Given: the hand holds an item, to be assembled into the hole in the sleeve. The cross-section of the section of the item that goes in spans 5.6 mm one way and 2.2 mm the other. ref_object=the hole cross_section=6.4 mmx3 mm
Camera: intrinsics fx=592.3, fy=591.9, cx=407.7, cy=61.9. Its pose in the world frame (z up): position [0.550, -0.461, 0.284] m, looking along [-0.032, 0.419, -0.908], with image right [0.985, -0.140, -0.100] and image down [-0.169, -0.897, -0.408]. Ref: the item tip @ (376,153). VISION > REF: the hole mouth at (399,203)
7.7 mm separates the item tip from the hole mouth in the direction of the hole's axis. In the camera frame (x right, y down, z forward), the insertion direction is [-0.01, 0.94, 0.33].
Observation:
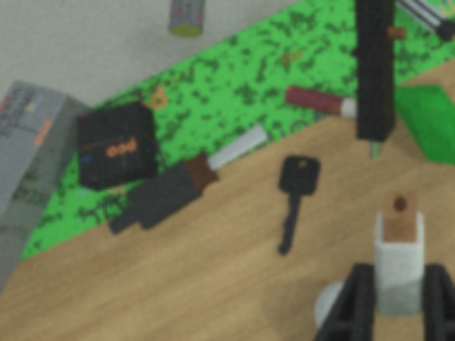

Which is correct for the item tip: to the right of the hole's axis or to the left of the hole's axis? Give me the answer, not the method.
left
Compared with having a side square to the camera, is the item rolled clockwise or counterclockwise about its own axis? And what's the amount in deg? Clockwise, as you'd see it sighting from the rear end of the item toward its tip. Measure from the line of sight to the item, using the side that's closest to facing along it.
Can't tell exactly from this view: probably between 45° clockwise and 9° clockwise. I'd look again from closer, or from another side.
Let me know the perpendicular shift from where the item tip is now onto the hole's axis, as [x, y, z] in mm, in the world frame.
[5.1, -6.1, 4.9]
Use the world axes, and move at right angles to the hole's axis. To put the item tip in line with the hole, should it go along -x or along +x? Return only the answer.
+x
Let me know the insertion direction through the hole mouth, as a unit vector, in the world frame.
[-0.18, -0.71, -0.68]
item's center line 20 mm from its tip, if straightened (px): (375,68)
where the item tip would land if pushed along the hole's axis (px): (376,184)
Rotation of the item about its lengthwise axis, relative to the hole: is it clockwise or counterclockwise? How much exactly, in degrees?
Unclear from this view: probably between 25° clockwise and 11° counterclockwise. I'd look again from closer, or from another side.
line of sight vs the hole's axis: 57°
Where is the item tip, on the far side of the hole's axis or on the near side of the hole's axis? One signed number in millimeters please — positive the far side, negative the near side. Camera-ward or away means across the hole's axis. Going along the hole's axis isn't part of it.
7.8
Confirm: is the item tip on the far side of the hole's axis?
yes
